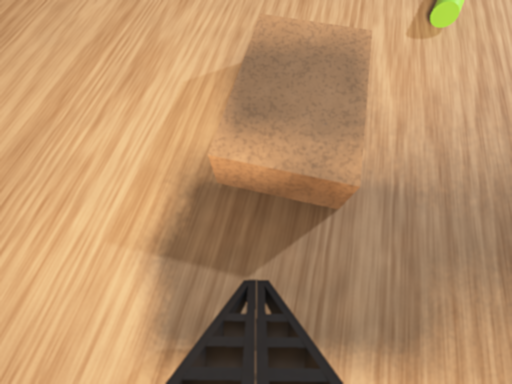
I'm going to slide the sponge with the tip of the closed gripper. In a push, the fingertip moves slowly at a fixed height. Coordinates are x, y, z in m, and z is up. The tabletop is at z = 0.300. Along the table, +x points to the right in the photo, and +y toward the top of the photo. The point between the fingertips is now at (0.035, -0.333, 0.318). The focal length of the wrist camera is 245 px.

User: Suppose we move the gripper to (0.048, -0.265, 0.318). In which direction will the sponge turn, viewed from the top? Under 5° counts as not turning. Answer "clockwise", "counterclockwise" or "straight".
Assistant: straight
